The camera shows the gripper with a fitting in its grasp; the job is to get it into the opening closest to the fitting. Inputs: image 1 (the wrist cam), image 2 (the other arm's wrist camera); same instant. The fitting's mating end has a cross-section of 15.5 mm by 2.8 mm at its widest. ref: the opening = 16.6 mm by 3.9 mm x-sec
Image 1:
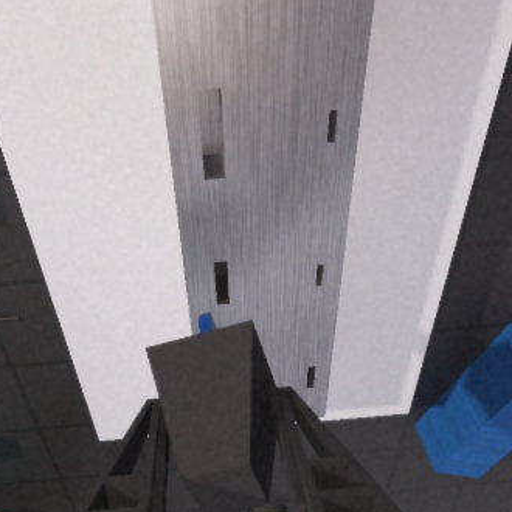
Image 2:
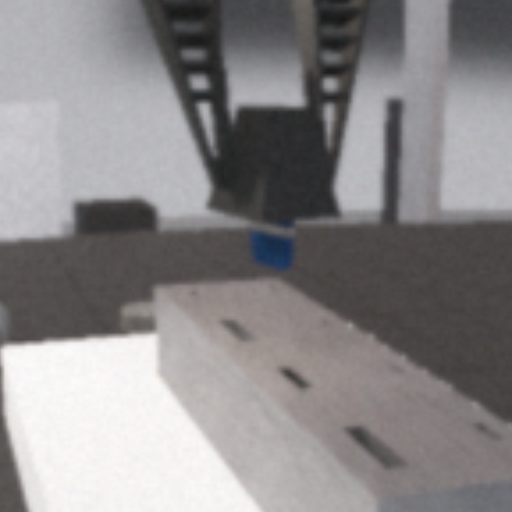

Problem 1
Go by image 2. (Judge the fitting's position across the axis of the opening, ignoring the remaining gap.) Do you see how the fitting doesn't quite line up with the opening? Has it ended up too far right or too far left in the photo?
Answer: It's ended up too far left.

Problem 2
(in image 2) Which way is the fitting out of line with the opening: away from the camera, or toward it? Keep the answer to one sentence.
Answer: It is out of line away from the camera.

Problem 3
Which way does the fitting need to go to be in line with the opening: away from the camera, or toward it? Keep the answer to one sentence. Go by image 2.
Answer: It needs to go toward the camera.
